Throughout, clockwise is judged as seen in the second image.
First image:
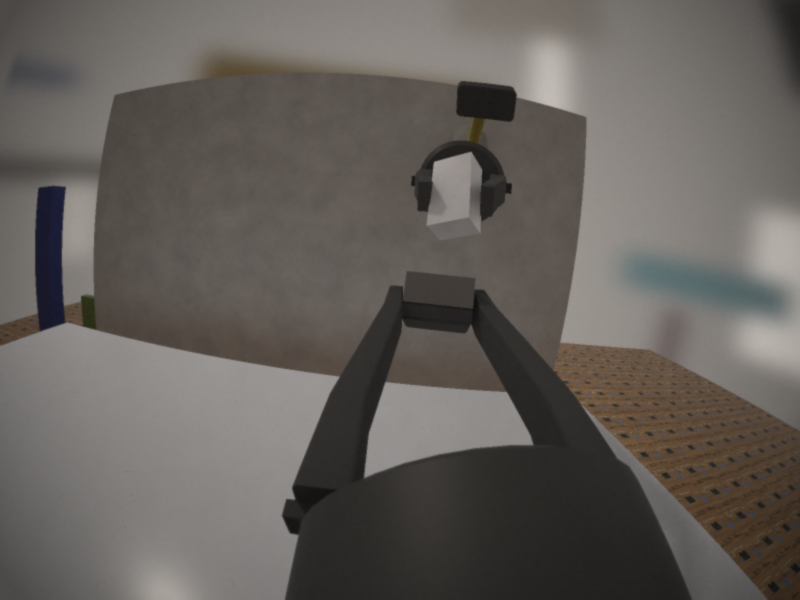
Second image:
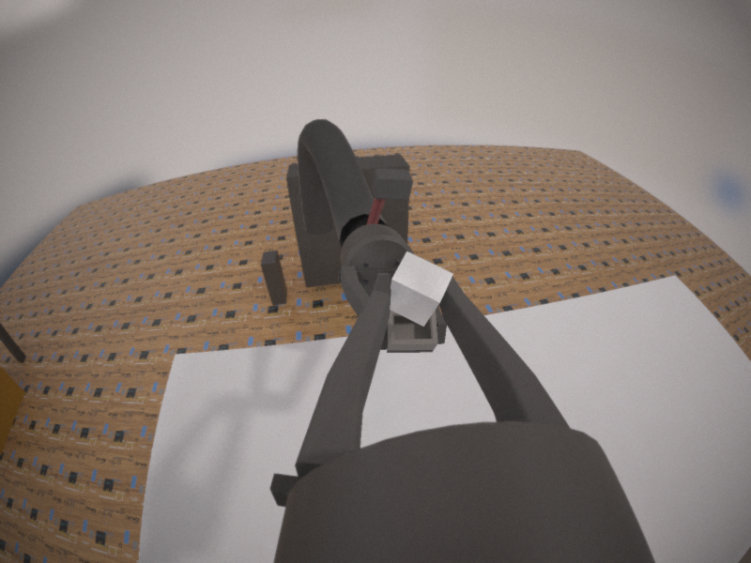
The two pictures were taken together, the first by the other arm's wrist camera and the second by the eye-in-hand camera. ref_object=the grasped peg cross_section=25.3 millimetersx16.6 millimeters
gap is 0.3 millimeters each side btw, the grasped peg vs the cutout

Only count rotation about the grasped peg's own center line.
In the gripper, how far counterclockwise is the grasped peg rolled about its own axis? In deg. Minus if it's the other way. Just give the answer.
-25

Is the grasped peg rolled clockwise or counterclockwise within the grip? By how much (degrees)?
25° clockwise
